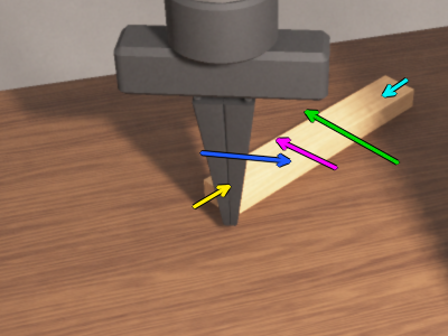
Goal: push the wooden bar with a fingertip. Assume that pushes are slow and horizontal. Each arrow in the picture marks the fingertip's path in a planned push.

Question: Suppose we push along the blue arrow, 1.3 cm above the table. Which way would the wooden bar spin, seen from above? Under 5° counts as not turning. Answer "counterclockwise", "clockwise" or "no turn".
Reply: counterclockwise
